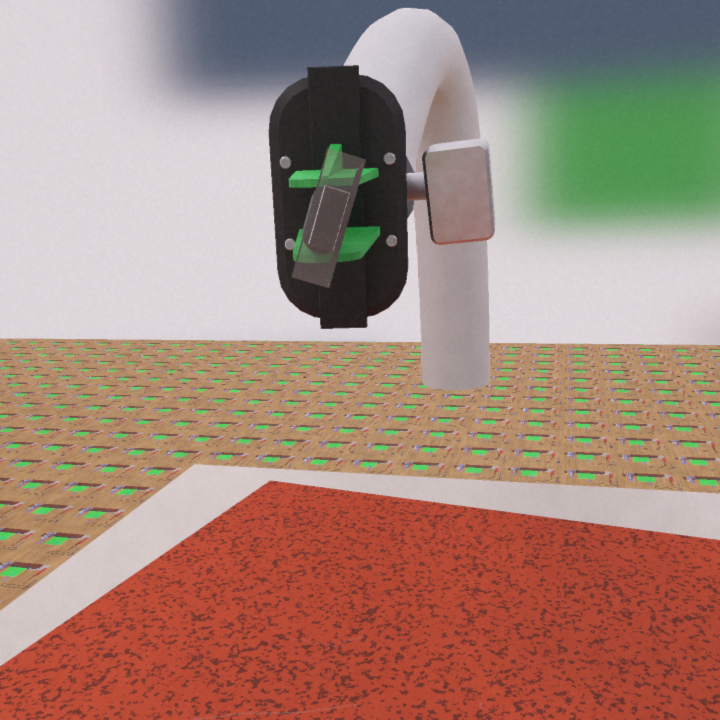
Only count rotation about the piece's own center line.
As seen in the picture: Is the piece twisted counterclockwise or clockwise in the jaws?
Clockwise
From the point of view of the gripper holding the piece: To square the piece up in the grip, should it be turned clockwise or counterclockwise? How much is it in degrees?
19° clockwise
